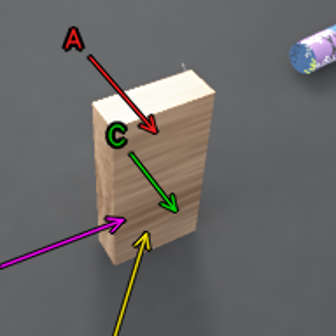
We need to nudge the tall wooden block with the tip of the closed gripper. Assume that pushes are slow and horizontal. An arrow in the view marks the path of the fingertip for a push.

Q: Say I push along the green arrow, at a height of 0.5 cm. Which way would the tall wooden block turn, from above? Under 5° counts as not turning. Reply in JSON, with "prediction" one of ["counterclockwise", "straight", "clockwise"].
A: {"prediction": "clockwise"}
